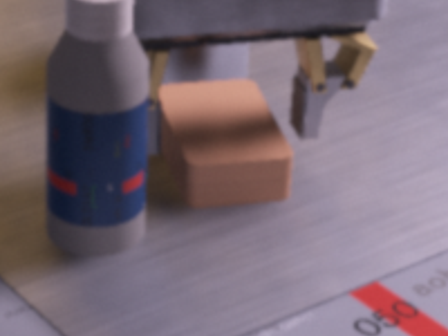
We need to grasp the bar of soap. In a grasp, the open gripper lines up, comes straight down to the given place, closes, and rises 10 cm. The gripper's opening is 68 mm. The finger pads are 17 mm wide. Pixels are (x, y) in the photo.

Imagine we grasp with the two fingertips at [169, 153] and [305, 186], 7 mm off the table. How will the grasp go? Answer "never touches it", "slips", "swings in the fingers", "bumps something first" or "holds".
bumps something first
